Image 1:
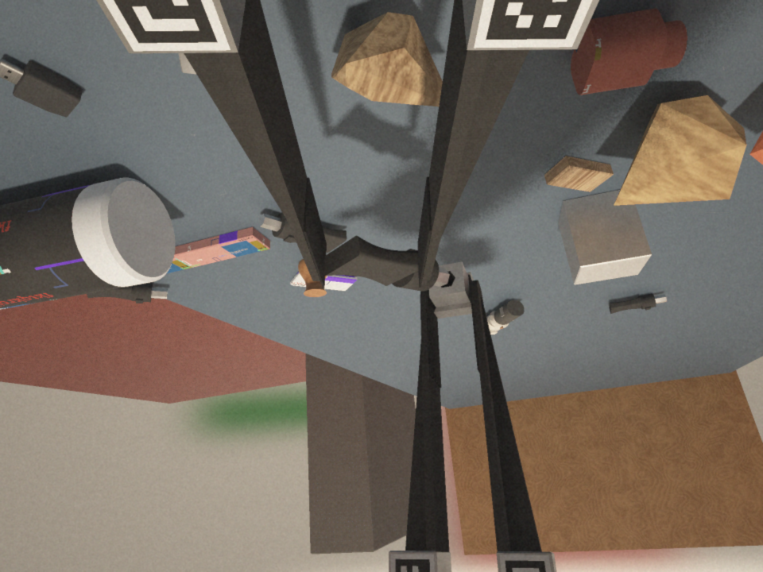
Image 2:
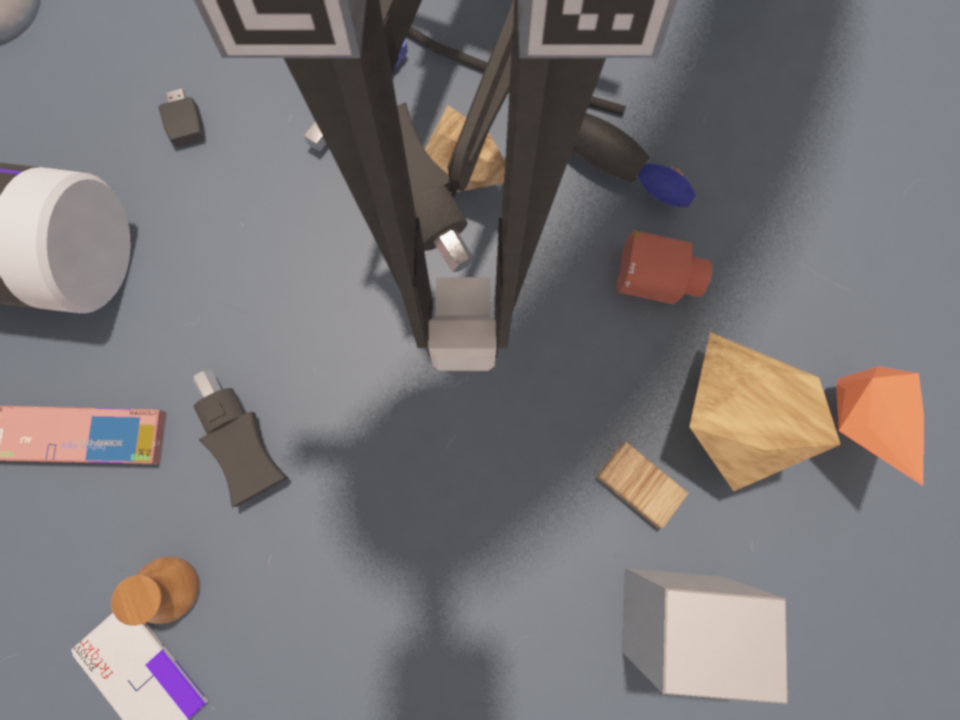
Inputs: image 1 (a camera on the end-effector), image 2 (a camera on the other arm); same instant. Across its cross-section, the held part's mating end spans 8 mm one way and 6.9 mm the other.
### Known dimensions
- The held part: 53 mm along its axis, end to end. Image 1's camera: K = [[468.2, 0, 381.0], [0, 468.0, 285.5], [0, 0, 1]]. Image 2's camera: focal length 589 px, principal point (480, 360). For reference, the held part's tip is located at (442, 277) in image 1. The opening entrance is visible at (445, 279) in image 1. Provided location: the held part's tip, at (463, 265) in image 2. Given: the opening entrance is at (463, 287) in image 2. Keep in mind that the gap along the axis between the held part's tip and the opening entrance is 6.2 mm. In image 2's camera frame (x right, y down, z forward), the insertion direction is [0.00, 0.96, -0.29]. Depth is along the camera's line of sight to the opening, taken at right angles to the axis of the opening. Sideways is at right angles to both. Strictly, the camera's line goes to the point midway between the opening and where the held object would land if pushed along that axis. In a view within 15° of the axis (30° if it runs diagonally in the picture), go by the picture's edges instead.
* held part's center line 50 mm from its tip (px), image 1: (346, 257)
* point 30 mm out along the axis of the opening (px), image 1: (428, 246)
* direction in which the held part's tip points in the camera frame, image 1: [0.77, 0.13, 0.63]
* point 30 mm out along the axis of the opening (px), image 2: (464, 200)
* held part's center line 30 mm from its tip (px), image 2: (412, 184)
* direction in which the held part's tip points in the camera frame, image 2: [0.52, 0.85, -0.11]
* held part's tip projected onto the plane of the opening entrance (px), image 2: (463, 284)
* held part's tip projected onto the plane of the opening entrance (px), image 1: (446, 283)
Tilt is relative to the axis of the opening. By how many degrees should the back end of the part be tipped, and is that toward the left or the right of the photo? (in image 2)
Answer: 31°, toward the right.
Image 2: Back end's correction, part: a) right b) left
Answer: a
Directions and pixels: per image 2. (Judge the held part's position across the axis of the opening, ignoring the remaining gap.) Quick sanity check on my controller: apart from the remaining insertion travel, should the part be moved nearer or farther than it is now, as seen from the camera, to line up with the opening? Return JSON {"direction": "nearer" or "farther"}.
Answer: {"direction": "farther"}
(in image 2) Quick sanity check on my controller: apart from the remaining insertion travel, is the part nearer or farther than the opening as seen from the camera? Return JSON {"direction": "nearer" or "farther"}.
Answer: {"direction": "nearer"}
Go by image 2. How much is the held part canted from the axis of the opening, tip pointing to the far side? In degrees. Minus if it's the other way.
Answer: 9
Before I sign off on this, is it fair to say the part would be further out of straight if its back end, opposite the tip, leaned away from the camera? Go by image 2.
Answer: No
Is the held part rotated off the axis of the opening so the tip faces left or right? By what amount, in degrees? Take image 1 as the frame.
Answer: right, 32 deg
